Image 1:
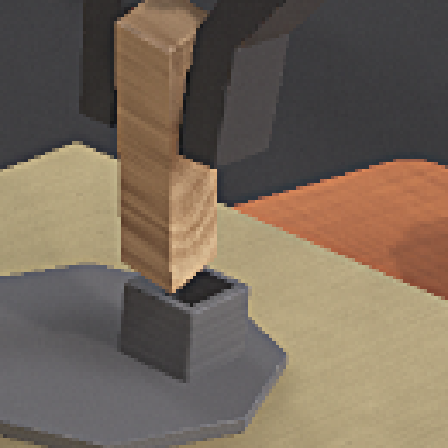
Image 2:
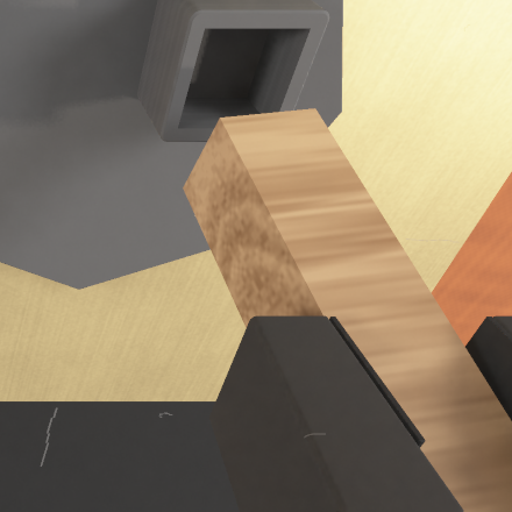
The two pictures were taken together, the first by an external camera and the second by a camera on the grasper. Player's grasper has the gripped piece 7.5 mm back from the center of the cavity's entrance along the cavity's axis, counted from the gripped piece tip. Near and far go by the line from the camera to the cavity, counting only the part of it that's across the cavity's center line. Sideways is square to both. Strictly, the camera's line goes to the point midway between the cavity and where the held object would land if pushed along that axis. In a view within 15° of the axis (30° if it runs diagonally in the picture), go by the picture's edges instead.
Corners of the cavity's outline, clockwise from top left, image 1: (137, 282), (183, 261), (237, 285), (191, 306)
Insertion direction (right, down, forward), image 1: [-0.11, 0.95, 0.30]
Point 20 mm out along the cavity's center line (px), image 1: (195, 198)
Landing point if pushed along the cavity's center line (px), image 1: (166, 293)
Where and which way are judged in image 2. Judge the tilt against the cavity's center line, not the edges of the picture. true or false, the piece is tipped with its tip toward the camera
true
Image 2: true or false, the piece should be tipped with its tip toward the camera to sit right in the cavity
false
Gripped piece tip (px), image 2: (243, 147)
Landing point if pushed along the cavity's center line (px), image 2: (227, 124)
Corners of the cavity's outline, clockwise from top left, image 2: (204, 28), (310, 28), (273, 128), (177, 128)
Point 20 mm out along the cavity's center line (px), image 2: (294, 142)
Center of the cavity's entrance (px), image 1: (187, 283)
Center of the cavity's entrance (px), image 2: (240, 81)
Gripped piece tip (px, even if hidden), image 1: (169, 261)
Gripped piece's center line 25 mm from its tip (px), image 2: (316, 284)
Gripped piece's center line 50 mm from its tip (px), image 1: (166, 85)
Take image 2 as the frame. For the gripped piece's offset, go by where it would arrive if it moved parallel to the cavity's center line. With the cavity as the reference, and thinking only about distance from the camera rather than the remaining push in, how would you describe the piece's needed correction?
Closer to the camera
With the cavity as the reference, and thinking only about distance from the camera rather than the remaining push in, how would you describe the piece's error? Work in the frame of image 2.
Further from the camera than the target
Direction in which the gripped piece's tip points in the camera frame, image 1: [-0.04, 0.79, 0.61]
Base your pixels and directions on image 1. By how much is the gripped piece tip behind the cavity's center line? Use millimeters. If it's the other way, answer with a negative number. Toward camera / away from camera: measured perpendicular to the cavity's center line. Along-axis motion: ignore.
-5.4
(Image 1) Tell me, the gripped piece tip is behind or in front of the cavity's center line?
In front
